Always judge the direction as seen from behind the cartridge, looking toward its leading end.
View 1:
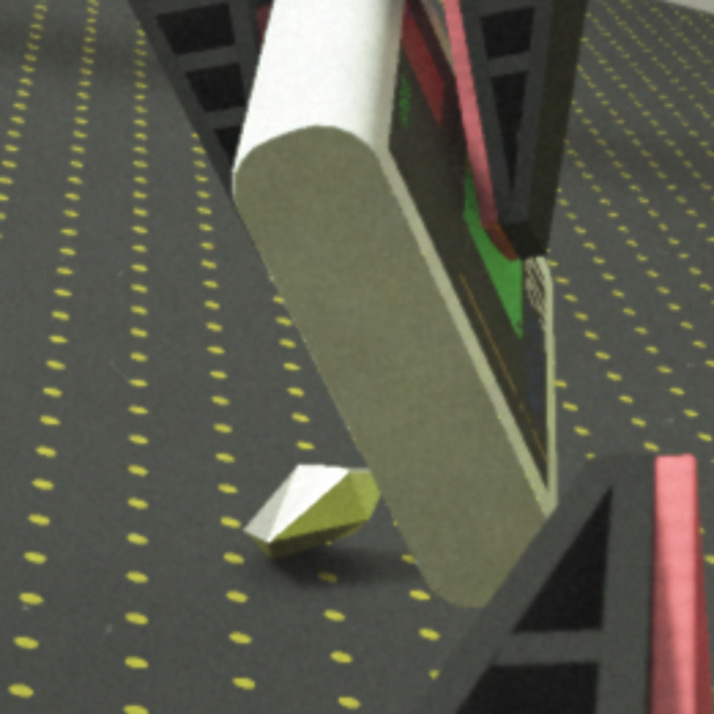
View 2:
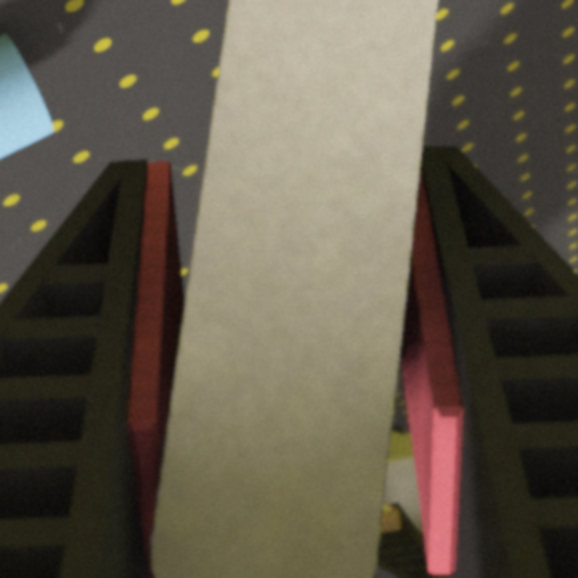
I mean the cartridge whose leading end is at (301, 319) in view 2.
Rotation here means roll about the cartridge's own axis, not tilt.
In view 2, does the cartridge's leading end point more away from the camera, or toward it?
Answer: Away
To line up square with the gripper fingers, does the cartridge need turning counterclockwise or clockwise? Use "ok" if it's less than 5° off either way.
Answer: Counterclockwise
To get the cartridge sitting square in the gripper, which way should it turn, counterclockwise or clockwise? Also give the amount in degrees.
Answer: 10° counterclockwise
